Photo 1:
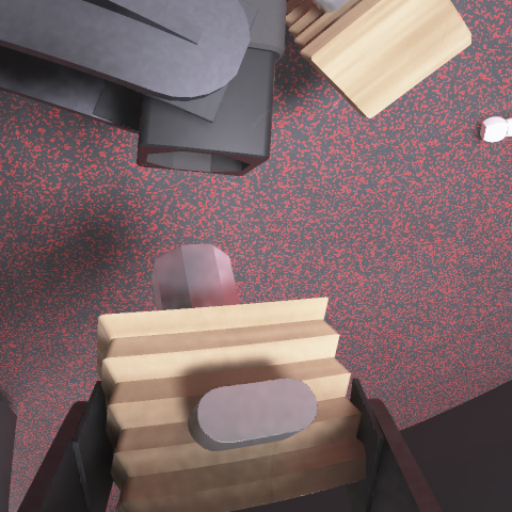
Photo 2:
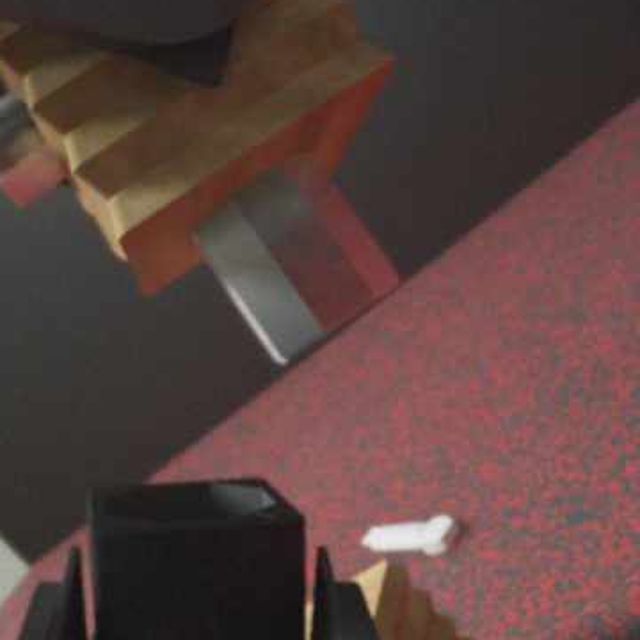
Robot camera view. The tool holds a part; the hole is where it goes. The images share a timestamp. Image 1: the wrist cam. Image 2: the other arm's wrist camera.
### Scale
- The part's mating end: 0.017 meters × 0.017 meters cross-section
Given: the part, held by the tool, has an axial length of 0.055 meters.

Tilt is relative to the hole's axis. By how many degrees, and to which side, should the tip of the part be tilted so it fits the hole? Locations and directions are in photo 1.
13° to the right

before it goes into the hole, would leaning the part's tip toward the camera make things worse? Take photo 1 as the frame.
no

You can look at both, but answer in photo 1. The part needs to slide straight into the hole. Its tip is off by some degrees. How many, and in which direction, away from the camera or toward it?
31 degrees, away from the camera.

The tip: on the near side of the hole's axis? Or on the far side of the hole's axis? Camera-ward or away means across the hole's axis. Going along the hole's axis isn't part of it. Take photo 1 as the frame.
Far side

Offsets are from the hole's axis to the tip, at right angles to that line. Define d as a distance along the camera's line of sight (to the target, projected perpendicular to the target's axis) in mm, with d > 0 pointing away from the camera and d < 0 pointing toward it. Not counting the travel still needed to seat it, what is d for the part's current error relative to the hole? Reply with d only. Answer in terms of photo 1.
19.7

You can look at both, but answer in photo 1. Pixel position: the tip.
x=189, y=263

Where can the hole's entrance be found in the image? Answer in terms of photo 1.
x=197, y=162

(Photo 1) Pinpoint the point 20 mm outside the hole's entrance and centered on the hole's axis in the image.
x=189, y=266

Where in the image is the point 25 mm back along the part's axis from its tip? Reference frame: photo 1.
x=209, y=366

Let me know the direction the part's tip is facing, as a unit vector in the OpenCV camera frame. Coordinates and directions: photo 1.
[-0.19, -0.86, 0.47]

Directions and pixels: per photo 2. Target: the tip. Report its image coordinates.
x=339, y=324

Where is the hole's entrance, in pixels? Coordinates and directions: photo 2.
x=187, y=500

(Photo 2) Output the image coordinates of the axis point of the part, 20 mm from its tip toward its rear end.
x=245, y=190

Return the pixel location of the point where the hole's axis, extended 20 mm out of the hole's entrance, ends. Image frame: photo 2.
x=180, y=328

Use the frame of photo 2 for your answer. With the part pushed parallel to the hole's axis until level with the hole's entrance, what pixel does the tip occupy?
x=342, y=485

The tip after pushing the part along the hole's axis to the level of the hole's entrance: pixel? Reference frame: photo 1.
x=195, y=177
